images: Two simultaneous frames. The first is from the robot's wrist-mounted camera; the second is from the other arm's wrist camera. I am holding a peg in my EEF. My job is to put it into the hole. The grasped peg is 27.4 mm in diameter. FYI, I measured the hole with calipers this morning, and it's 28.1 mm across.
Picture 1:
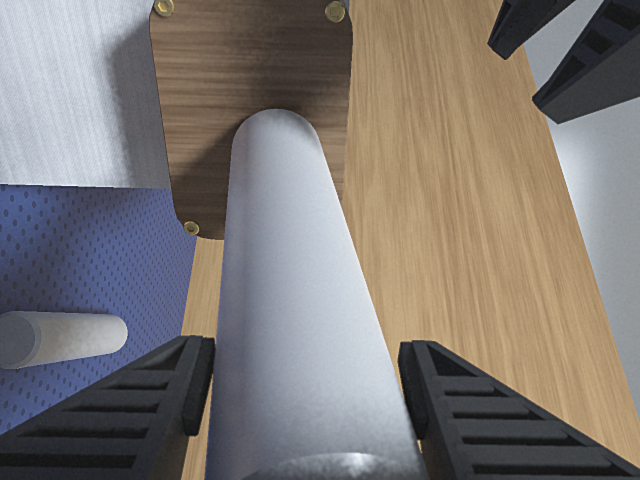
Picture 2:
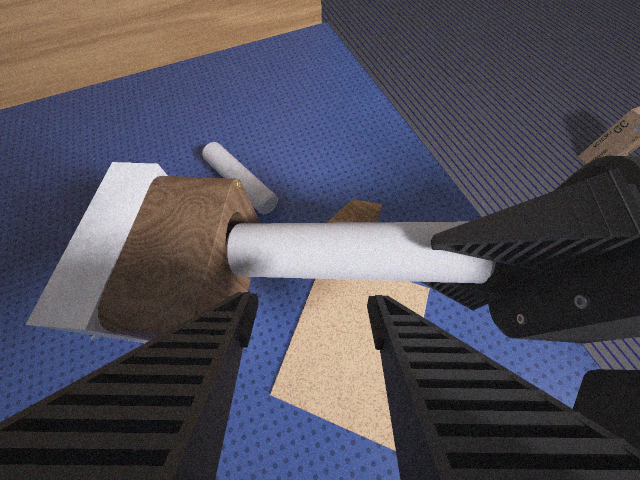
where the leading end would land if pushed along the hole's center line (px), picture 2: (234, 249)
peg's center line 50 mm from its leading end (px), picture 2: (332, 250)
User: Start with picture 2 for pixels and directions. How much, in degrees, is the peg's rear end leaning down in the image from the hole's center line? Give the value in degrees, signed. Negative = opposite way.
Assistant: -3
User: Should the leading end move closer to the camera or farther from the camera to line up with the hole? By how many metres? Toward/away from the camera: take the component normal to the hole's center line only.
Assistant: farther, 0.0023 m
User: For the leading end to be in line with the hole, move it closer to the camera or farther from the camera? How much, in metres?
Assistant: farther, 0.0023 m
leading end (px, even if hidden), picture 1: (276, 150)
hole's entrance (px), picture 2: (236, 238)
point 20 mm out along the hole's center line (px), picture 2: (273, 240)
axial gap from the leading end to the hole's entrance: 0.0015 m
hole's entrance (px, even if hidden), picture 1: (278, 166)
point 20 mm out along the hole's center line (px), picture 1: (273, 194)
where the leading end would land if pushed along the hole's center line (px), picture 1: (276, 148)
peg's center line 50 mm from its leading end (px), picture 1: (286, 232)
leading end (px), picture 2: (237, 249)
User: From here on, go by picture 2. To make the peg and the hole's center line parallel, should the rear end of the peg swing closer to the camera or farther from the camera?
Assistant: farther
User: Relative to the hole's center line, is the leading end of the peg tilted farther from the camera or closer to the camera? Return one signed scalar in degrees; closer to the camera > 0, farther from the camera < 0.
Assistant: -6
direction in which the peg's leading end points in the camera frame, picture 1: [-0.12, -0.53, 0.84]
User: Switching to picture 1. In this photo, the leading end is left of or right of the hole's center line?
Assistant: left
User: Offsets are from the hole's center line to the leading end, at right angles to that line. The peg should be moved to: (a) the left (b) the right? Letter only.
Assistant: b
